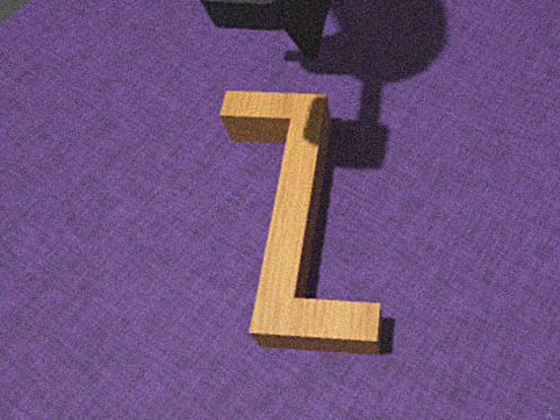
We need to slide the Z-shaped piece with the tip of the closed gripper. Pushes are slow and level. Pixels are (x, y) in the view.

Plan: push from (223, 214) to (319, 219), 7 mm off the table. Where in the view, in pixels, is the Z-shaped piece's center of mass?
(296, 211)

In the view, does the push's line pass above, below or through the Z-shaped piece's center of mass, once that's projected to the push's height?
Through it

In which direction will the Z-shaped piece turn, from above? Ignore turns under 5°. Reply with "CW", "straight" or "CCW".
straight
